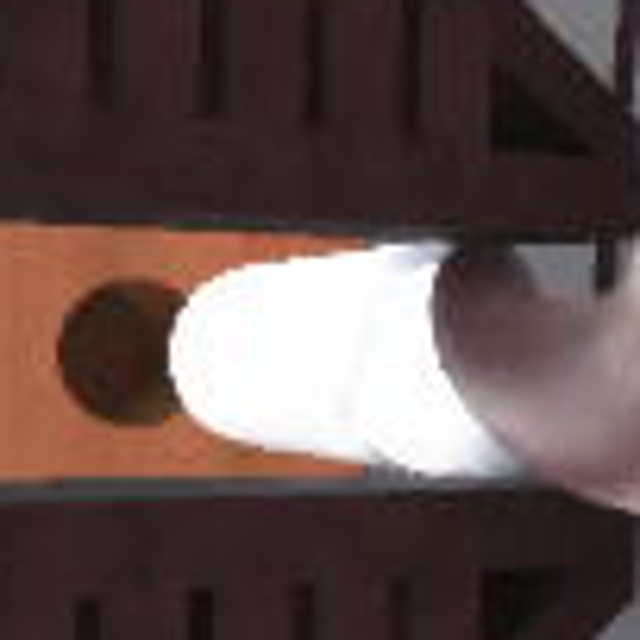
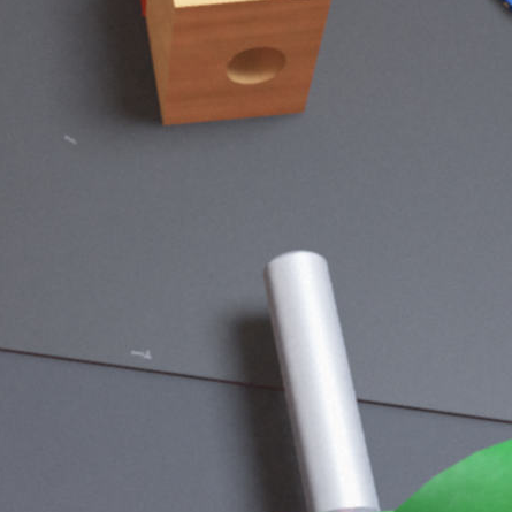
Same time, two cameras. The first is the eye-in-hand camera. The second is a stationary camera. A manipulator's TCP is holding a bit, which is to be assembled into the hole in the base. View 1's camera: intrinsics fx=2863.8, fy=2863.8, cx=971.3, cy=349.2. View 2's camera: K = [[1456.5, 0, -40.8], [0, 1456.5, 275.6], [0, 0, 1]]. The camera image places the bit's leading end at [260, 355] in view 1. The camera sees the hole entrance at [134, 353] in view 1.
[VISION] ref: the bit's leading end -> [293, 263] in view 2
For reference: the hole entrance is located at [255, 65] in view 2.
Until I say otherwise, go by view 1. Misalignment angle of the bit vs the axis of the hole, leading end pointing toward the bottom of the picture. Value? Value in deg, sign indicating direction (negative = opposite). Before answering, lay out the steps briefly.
Leading end at [260, 355]
50 mm back along its center line: [460, 359]
If it were straight, that would be at [460, 359]
The difference has a component of 0.0 px toward the bottom of the picture
At about 21.95 px/mm, that's 0.0 / 21.95 = 0.0 mm
Its back end leans asin(0.0 / 50) = 0° that way
Final answer: 0

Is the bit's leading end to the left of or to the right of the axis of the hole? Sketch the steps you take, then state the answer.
Leading end at [260, 355], hole at [134, 353]
Gap along the axis ≈ 41.3 mm
Pushed straight in, it lands at [159, 353]
Its miss has a component of 24.6 px right
Scale that way ≈ 13.83 px/mm
Offset = 24.6 / 13.83 = 1.8 mm
Final answer: Right

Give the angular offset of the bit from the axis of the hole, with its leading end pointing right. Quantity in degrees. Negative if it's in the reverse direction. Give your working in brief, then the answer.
Leading end at [260, 355]
50 mm back along its center line: [460, 359]
If it were straight, that would be at [460, 359]
The difference has a component of 0.0 px right
At about 21.64 px/mm, that's 0.0 / 21.64 = 0.0 mm
Its back end leans asin(0.0 / 50) = 0° that way
Final answer: 0

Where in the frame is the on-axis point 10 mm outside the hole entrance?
[154, 353]

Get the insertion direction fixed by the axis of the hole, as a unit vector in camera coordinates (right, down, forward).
[-0.41, 0.00, 0.91]

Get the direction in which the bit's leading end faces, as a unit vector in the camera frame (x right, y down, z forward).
[-0.41, 0.00, 0.91]

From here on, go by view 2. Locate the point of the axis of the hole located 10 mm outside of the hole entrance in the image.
[264, 109]

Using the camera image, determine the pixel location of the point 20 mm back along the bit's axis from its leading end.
[314, 367]

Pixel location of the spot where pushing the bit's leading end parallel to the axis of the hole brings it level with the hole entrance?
[254, 71]
